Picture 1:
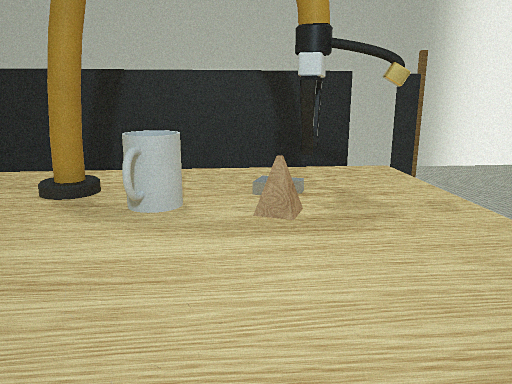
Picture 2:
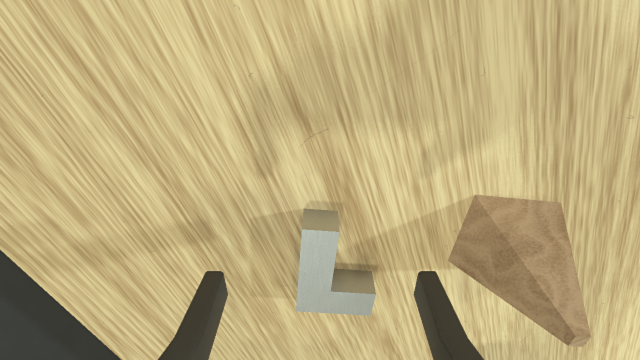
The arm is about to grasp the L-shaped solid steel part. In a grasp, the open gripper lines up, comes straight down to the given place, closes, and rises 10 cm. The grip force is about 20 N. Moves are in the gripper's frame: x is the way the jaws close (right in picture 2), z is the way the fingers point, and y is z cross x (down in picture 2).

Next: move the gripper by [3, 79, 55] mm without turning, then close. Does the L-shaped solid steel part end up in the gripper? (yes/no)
yes

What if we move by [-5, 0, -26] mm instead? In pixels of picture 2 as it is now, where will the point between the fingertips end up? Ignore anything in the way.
[307, 339]

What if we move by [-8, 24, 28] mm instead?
[305, 275]
